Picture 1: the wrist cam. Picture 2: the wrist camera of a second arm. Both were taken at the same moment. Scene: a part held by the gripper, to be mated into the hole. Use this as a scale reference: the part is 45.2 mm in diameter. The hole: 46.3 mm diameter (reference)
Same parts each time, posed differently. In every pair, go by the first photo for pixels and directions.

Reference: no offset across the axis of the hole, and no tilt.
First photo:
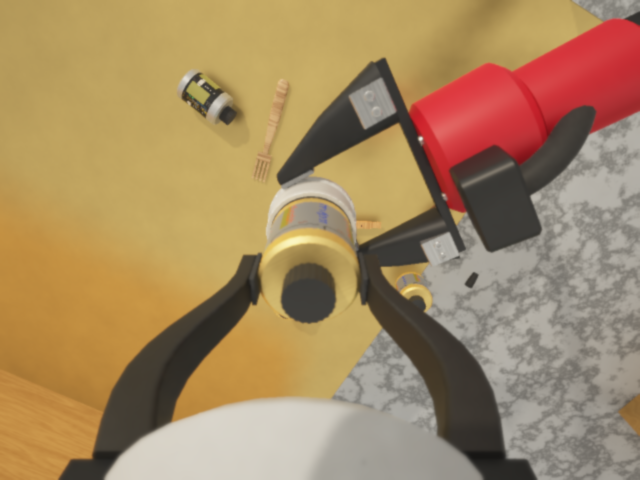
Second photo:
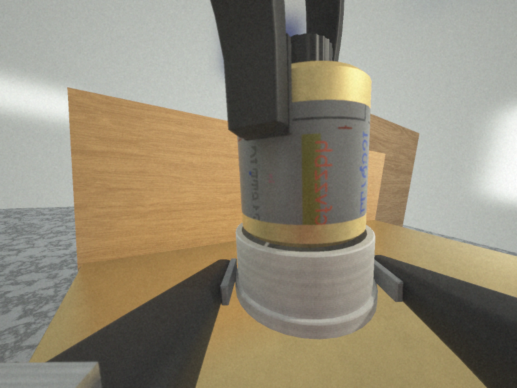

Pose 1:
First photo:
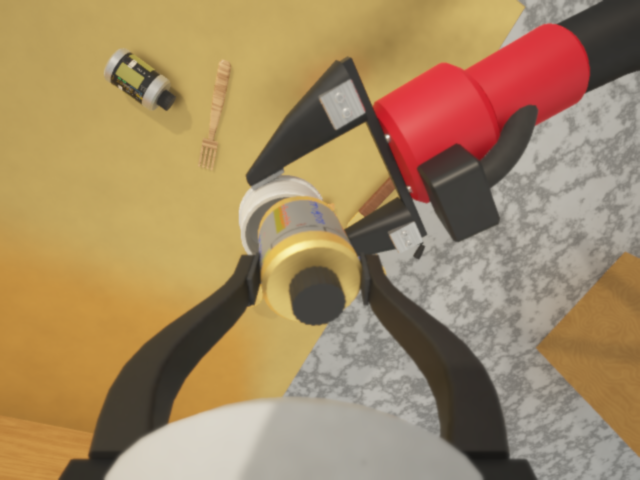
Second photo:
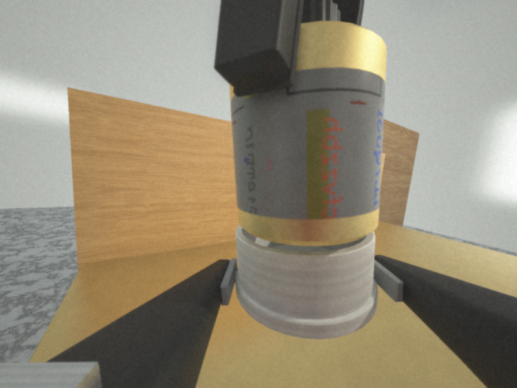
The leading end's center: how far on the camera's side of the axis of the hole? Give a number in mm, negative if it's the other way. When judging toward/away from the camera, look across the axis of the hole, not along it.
2
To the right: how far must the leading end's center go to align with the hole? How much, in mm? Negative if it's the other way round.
-7
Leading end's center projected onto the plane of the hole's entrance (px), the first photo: (298, 228)
